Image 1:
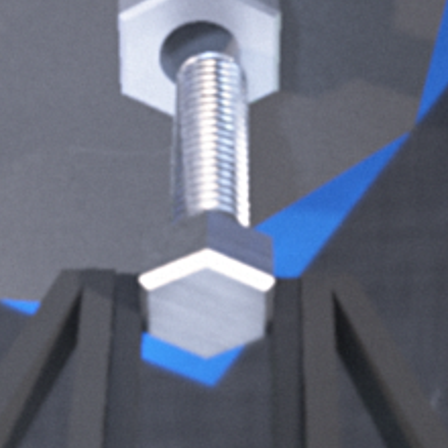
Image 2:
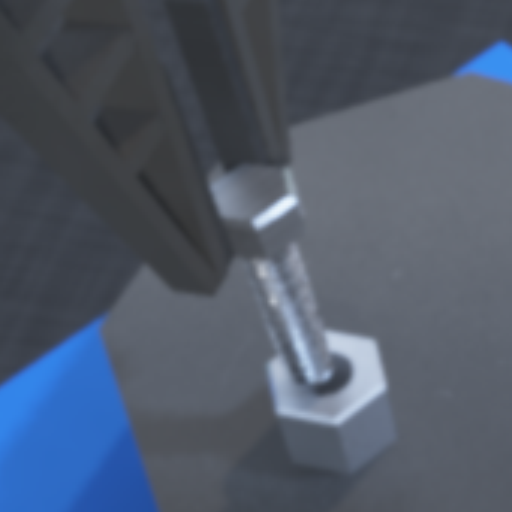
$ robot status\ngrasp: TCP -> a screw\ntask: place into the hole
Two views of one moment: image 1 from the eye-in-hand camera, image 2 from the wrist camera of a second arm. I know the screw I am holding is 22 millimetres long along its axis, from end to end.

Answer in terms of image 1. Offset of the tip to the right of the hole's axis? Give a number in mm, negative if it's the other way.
1
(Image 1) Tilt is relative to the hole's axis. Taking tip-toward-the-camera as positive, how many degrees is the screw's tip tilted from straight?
4 degrees
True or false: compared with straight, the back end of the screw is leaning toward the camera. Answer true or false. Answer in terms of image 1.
false
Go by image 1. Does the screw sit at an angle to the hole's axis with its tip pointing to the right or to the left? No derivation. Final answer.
Right
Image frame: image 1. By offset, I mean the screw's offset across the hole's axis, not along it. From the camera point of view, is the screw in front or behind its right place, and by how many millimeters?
Behind, 1 mm
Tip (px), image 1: (211, 80)
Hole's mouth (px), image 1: (199, 56)
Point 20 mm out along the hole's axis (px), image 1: (210, 237)
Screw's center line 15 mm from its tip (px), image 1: (208, 228)
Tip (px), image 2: (309, 368)
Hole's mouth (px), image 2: (325, 373)
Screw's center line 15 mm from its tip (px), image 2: (270, 254)
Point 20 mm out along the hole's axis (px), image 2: (284, 228)
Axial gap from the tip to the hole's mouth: 1 mm
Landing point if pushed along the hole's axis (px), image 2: (312, 377)
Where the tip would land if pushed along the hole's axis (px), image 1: (211, 69)
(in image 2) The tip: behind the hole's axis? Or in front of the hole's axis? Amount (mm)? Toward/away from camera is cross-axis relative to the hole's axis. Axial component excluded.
0 mm
